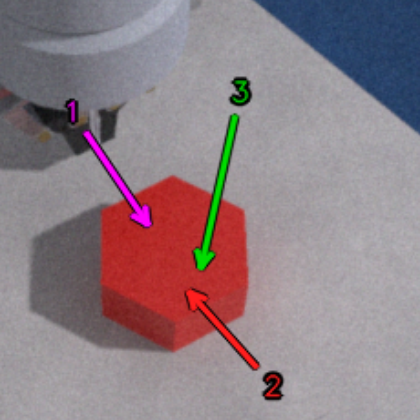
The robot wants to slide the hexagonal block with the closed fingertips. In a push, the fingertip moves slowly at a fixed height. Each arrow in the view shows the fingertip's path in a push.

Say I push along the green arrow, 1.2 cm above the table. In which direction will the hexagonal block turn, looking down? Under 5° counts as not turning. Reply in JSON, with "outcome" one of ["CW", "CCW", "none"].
{"outcome": "CW"}
